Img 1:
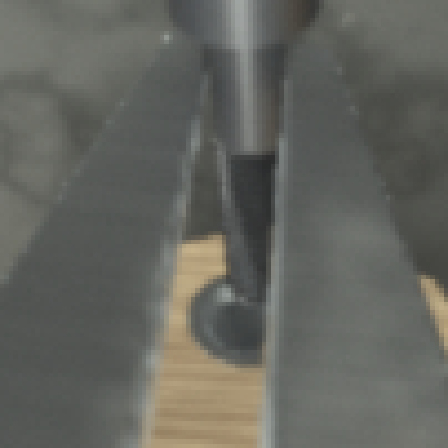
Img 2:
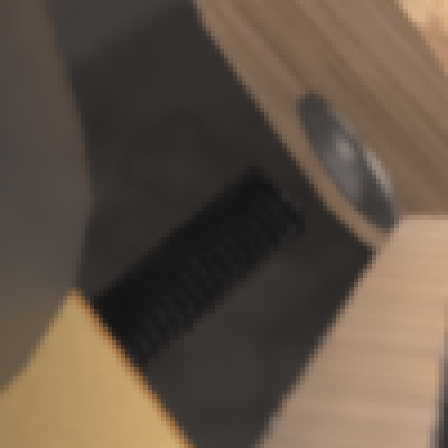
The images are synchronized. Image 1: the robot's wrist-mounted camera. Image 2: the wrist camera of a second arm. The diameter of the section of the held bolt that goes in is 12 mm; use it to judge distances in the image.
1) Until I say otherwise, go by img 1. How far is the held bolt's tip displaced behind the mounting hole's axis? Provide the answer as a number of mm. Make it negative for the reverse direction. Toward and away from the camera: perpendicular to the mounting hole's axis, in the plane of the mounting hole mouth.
+0.5
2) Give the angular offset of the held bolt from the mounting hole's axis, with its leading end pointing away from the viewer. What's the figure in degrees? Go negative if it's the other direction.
+3.0
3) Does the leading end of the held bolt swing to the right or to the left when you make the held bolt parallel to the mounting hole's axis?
left
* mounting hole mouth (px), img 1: (245, 317)
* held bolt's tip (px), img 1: (258, 281)
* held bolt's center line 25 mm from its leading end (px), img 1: (253, 186)
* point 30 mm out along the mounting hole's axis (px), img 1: (259, 203)
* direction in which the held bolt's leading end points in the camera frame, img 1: [0.06, 0.78, 0.62]
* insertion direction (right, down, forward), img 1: [-0.06, 0.80, 0.59]
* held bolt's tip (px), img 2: (280, 197)
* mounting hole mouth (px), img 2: (345, 165)
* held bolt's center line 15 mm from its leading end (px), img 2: (196, 267)
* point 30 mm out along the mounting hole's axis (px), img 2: (162, 289)
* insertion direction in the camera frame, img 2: [0.79, -0.55, 0.26]
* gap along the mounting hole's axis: 9.8 mm
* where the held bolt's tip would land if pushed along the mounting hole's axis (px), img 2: (338, 158)
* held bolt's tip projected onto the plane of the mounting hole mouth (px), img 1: (254, 316)
